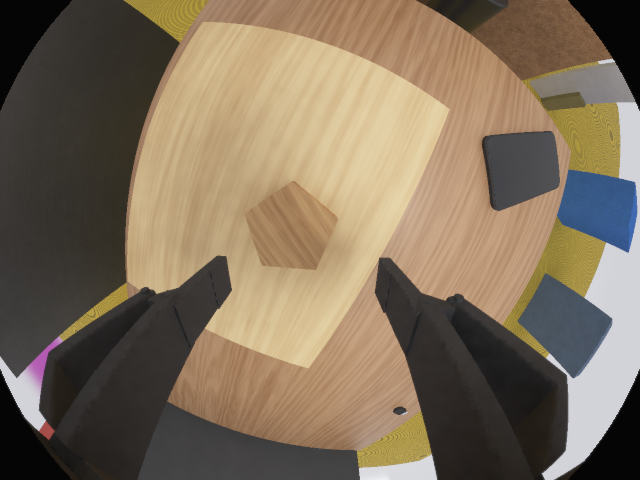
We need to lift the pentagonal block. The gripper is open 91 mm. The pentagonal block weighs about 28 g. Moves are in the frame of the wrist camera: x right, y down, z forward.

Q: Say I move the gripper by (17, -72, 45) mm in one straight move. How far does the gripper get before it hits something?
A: About 64 mm

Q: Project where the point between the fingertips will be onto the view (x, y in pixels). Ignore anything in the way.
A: (327, 177)

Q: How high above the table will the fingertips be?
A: -4 mm

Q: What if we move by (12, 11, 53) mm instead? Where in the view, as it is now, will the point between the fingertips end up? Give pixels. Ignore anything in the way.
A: (321, 278)
